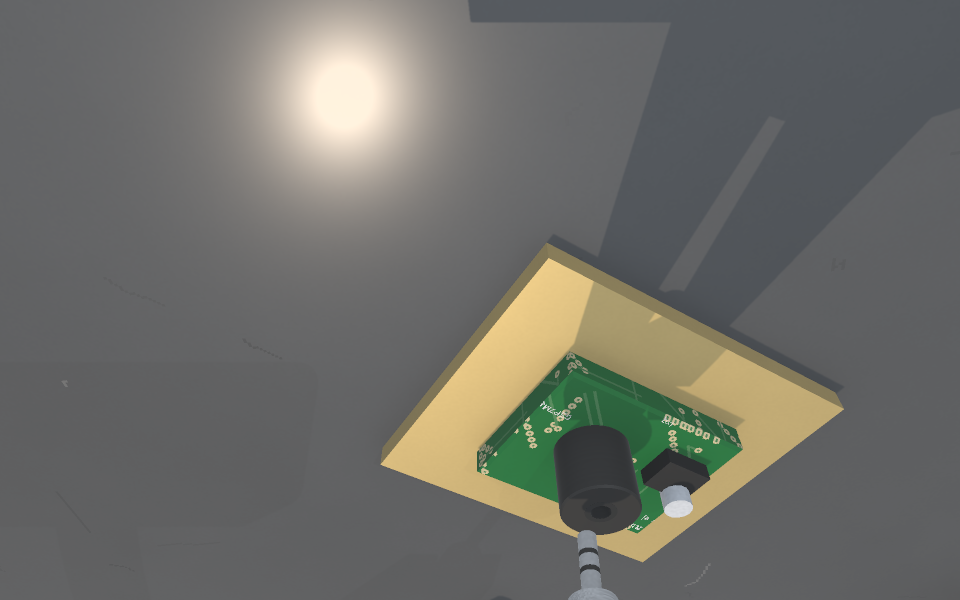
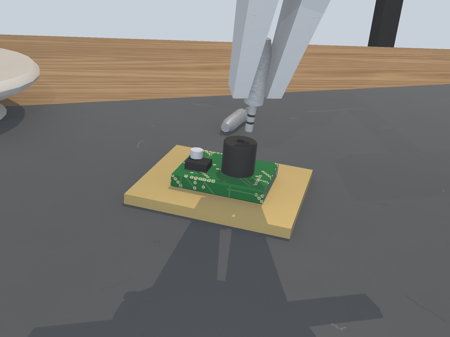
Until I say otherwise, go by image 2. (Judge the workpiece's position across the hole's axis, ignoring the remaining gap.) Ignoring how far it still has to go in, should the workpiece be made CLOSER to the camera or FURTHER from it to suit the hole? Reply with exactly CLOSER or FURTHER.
CLOSER

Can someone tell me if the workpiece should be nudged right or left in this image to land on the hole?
It should be nudged left.

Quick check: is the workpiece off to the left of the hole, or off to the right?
It's off to the right.

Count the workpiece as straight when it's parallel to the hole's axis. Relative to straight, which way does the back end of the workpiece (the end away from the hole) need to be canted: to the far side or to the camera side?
Far side

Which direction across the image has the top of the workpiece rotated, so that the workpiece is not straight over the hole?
Right
